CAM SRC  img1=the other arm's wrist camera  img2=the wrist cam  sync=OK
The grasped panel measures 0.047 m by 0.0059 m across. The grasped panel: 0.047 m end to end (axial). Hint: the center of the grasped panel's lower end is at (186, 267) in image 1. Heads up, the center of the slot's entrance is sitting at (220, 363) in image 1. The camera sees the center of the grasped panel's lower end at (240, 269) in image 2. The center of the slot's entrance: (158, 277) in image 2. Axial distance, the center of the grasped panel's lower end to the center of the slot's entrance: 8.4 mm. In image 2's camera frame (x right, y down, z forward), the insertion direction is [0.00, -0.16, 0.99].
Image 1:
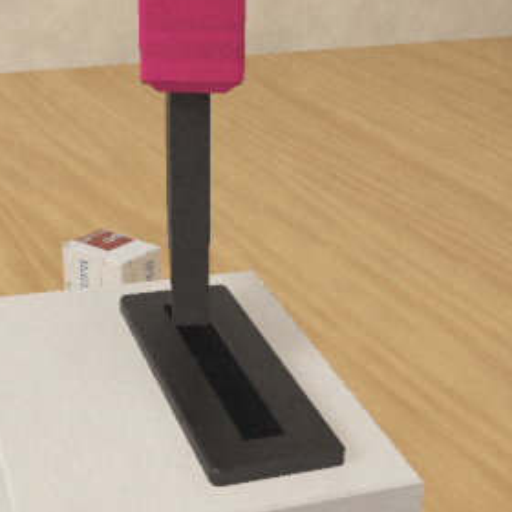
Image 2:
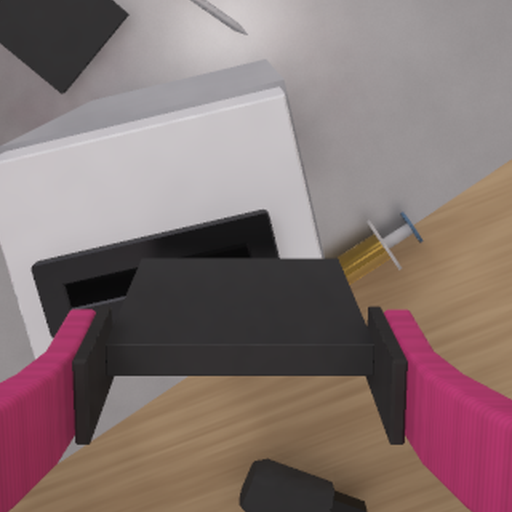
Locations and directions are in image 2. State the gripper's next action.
Twist the grasped panel 13.3° counterclockwise, as seen from its tail end. Move the grasped panel 20 mm left and 8 mm to the far side. Then guide it straight in.
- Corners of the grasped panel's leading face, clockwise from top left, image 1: (167, 219), (197, 219), (209, 325), (172, 326)
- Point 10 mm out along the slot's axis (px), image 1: (220, 309)
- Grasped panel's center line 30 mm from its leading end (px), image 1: (185, 100)
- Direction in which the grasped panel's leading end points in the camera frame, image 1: [-0.06, 0.88, 0.47]
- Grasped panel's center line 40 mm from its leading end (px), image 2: (240, 342)
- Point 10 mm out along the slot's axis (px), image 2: (153, 291)
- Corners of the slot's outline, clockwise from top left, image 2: (64, 286), (246, 244), (252, 267), (71, 309)
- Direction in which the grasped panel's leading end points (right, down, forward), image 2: [0.00, -0.16, 0.99]
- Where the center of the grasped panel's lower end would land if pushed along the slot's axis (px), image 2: (239, 258)
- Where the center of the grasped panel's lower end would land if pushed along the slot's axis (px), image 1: (186, 309)
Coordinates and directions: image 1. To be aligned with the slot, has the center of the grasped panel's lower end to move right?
Yes
